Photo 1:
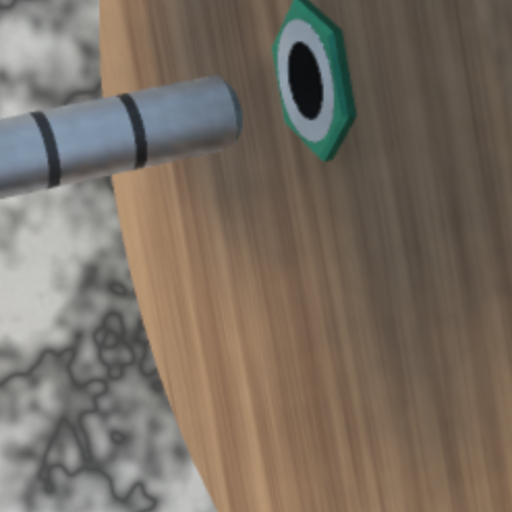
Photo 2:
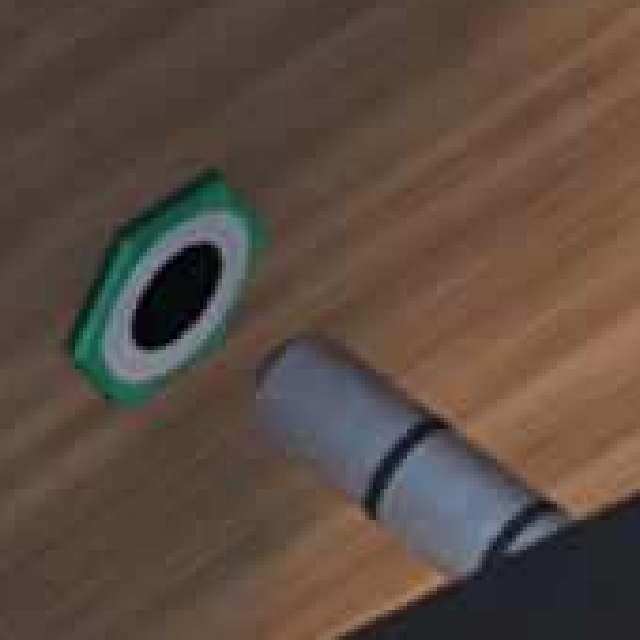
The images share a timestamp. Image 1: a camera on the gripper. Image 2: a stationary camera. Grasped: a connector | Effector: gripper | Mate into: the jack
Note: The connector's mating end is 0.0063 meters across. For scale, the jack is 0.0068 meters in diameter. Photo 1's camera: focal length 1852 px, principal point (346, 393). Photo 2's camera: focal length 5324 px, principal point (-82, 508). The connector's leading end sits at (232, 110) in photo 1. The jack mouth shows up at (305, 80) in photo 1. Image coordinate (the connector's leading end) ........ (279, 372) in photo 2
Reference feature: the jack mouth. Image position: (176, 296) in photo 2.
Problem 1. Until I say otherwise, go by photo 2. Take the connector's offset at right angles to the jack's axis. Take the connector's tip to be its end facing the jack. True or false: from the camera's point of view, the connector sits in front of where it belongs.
False
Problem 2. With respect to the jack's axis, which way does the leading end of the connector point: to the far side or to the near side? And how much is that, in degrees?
3 degrees to the near side
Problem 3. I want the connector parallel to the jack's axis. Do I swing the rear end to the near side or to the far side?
near side
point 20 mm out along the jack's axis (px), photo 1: (86, 120)
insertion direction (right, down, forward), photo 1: [0.88, -0.23, 0.41]
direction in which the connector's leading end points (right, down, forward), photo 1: [0.90, -0.25, 0.37]
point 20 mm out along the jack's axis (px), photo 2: (452, 501)
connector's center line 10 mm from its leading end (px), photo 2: (420, 479)
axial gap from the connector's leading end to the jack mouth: 6 mm
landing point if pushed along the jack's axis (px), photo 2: (193, 308)
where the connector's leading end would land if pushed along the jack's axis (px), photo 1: (299, 97)
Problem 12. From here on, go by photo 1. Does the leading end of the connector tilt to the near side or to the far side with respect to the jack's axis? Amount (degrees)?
3 degrees to the near side
